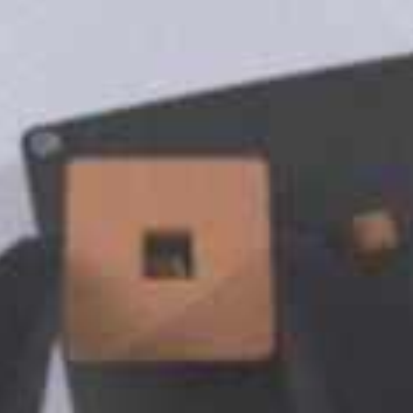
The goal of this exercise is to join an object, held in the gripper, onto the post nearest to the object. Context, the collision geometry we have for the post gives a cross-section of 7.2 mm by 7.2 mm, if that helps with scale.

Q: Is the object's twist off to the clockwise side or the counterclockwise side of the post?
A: clockwise

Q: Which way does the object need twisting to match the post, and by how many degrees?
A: Counterclockwise, 13°

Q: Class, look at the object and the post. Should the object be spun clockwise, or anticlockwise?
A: anticlockwise
